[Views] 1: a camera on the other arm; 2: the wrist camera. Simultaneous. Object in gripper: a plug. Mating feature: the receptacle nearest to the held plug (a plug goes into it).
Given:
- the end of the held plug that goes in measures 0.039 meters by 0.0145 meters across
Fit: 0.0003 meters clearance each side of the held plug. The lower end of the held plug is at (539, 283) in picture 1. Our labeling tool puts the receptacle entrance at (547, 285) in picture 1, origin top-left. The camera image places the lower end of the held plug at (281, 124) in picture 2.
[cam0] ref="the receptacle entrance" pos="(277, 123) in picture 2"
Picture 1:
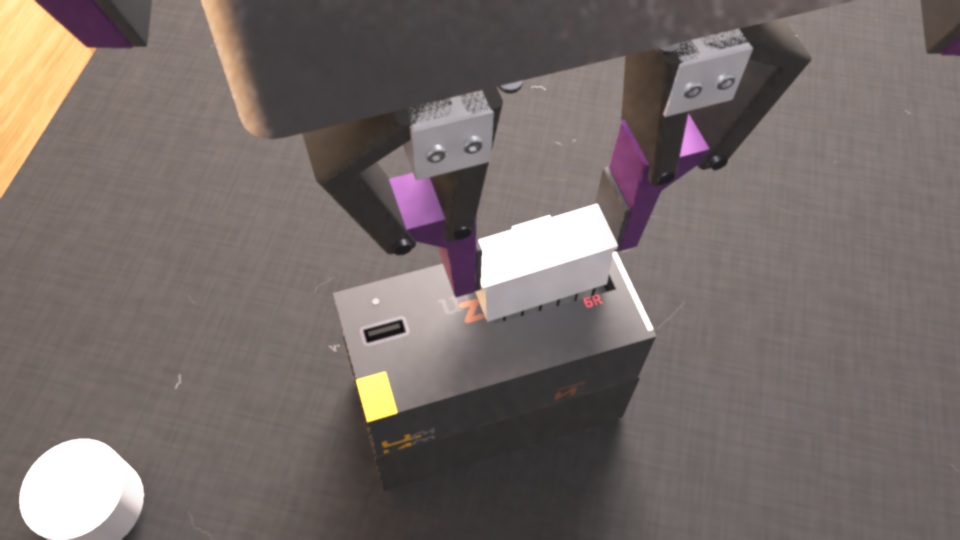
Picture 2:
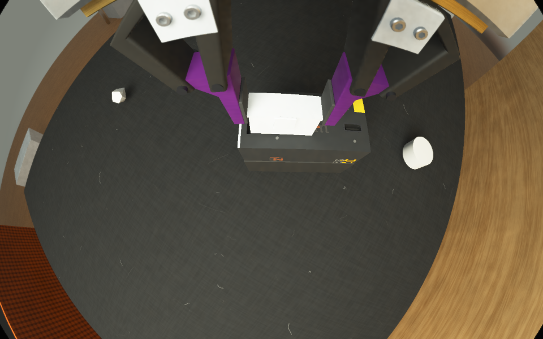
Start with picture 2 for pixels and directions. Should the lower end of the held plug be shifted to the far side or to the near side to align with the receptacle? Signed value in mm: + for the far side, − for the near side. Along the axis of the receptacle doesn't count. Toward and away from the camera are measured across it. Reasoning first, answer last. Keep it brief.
Picture 2: leading end at (281, 124), receptacle at (277, 123)
Picture 1: leading end at (539, 283), receptacle at (547, 285)
Let g be the gap along the axis, d the offset away from picture 2's camera, and s the offset to the right in picture 2
s ≈ 2.8 mm
In picture 2 it looks -0.2 mm out along the axis: 0.44 g + 0.9 d - 0.02 s = -0.2
In picture 1 it looks 0.2 mm out along the axis: 0.5 g - 0.78 d - 0.39 s = 0.2
Solving: g = 1.3 mm, d = -0.8 mm
So: 0.8
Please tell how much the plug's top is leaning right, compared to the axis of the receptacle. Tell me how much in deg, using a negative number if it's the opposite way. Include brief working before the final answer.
Leading end at (281, 124)
20 mm back along its center line: (284, 108)
If it were straight, that would be at (282, 108)
The difference has a component of 2.0 px right
At about 1.8 px/mm, that's 2.0 / 1.8 = 1.1 mm
Its top leans asin(1.1 / 20) = 3° that way, so its leading end points left
So: 3
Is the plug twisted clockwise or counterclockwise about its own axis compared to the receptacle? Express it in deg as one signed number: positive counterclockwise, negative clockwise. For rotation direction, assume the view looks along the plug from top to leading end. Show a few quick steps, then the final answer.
Across its leading end, its midline runs from (251, 123) to (310, 125)
Matched to the receptacle, that would run from (251, 123) to (310, 125)
So it's rolled about 0°
So: 0
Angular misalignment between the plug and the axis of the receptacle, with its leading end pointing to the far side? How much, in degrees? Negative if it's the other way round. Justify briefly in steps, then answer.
If it were straight, the plug would be seen about 26° from end-on
It's seen about 27° from end-on
Its top leans 27 - 26 = 1° to the far side, so its leading end points to the near side
So: -1
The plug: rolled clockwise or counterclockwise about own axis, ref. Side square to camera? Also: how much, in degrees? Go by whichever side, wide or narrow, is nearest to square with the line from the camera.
11° counterclockwise
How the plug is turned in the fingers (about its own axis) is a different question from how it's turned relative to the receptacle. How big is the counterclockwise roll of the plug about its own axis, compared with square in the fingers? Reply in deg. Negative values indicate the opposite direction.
0
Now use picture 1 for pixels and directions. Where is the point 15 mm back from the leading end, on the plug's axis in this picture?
(540, 259)
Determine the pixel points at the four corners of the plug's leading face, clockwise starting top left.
(471, 282), (588, 246), (606, 284), (486, 322)
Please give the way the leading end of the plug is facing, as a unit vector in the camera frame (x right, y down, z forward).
[0.04, 0.50, 0.87]
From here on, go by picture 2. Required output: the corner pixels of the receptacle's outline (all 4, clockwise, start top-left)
(248, 113), (306, 114), (307, 135), (246, 133)
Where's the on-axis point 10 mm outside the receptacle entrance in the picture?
(277, 116)
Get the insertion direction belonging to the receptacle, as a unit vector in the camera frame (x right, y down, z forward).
[0.01, 0.22, 0.98]
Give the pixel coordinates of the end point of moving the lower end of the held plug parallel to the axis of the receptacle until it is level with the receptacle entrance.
(281, 125)
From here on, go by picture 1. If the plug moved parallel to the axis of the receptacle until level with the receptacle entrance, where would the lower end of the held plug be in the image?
(538, 285)
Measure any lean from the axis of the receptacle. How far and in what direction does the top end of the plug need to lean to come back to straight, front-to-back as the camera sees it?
2° away from the camera
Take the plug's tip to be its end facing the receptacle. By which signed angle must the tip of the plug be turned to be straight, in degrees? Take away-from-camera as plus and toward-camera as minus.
-2°
